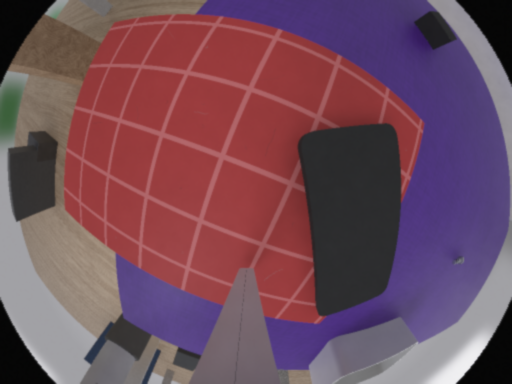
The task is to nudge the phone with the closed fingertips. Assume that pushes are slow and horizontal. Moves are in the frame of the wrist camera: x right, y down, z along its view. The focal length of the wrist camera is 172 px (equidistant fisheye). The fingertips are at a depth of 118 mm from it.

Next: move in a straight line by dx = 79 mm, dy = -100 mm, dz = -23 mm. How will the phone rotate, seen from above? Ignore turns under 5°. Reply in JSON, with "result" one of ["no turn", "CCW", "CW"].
{"result": "CW"}
